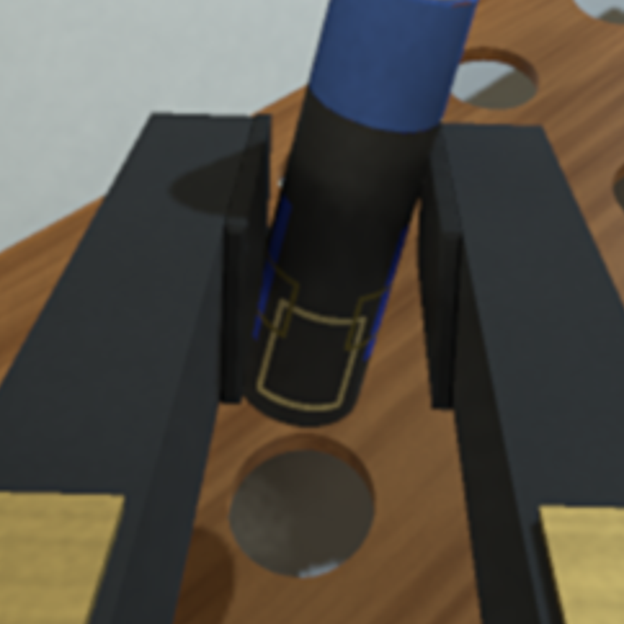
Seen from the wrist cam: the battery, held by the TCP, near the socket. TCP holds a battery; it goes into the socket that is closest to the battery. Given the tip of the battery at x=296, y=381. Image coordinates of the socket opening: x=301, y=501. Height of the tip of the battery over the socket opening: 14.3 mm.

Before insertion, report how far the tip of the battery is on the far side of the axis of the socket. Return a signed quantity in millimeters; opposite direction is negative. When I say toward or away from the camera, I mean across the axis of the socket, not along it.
5.0

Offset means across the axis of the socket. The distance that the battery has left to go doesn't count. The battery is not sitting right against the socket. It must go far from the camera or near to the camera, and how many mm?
Near to the camera, by 5.0 mm.

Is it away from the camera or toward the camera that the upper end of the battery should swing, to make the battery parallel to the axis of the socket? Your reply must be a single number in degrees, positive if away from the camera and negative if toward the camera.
-13

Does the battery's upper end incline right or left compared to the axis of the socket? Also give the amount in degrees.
Right, 13 degrees

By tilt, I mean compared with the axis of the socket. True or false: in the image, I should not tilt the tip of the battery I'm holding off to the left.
True
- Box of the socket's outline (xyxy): [227, 433, 375, 576]
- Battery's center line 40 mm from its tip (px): x=386, y=60
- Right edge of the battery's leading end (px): x=358, y=391
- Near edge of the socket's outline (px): x=301, y=577
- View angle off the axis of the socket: 31 degrees
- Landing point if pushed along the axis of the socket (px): x=295, y=459
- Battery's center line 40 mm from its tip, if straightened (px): x=298, y=105
